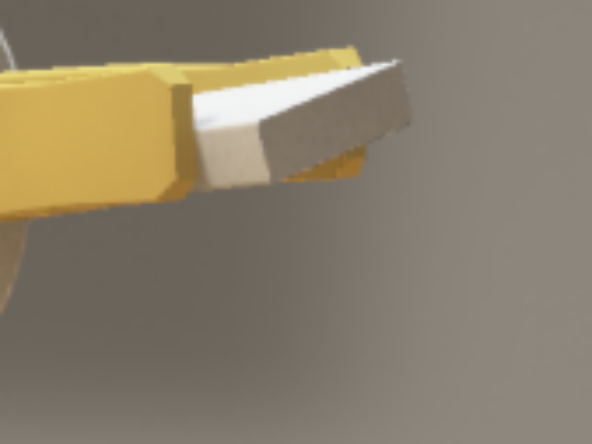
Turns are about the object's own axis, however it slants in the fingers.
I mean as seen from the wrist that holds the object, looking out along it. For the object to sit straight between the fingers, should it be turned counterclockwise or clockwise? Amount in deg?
counterclockwise, 13°

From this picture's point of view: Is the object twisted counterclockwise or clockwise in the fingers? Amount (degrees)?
counterclockwise, 13°
